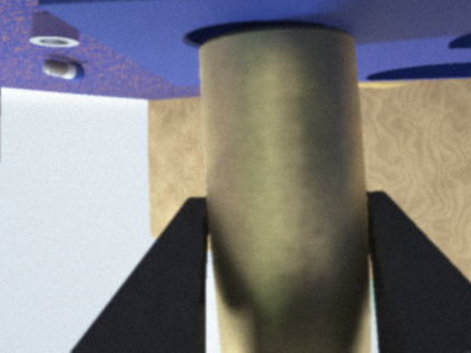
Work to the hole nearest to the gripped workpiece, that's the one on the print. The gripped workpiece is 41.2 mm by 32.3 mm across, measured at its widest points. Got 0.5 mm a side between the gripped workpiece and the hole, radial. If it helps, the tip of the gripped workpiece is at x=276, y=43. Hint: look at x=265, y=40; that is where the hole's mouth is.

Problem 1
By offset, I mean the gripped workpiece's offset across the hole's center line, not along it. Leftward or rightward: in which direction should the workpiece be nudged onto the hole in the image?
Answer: Leftward
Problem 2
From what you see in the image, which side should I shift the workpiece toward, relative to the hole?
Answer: The left
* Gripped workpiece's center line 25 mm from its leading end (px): x=282, y=137
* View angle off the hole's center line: 78 degrees
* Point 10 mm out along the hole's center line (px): x=265, y=77
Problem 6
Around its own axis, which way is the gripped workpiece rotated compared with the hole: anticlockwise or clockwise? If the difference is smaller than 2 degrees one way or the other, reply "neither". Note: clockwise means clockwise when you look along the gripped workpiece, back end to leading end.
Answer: neither
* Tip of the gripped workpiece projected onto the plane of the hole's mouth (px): x=276, y=39
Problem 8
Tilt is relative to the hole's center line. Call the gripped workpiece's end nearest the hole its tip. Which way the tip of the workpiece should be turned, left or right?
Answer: It should be turned to the right.
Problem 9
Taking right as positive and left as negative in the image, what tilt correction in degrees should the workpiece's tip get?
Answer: 2°
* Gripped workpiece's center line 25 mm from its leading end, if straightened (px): x=278, y=138
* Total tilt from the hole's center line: 2 degrees
